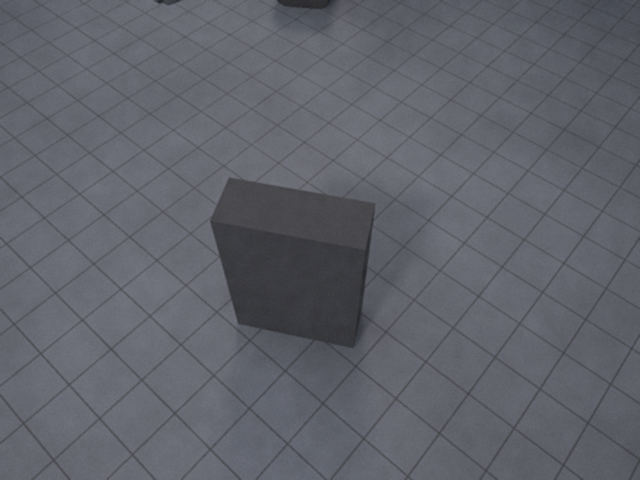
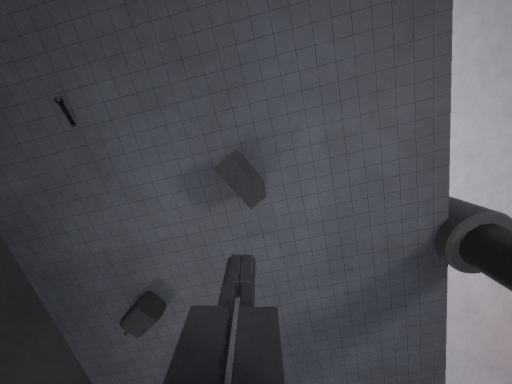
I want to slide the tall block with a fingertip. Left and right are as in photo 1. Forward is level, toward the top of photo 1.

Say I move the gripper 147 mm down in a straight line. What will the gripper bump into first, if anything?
The table
